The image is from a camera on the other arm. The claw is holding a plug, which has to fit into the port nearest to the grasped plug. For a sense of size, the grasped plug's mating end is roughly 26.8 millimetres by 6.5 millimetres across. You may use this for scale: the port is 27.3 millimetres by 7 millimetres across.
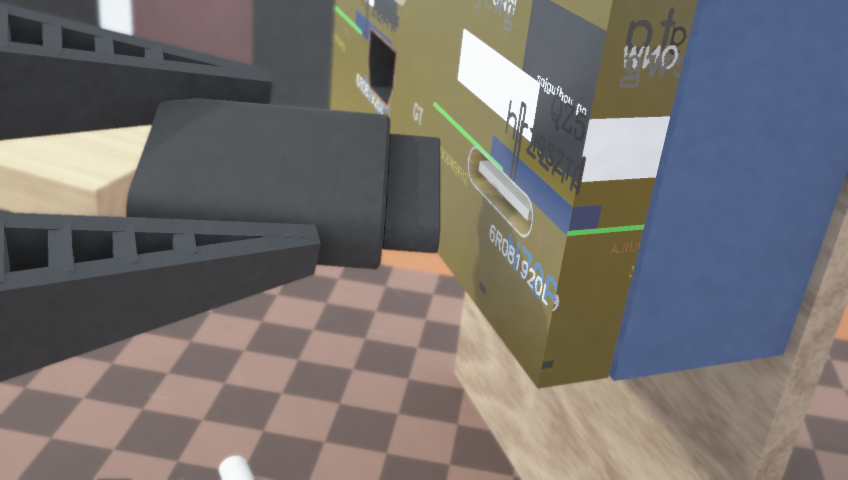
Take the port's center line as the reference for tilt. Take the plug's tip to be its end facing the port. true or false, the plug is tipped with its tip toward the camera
true
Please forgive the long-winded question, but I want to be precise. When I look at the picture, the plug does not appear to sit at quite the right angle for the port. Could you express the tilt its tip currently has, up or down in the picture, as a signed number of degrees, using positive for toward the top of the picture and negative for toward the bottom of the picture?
-8°
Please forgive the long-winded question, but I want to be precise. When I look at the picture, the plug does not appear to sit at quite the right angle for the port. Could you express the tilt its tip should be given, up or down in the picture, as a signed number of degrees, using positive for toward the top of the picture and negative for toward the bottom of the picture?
+8°
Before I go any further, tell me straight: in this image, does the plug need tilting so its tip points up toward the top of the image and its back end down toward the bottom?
Yes
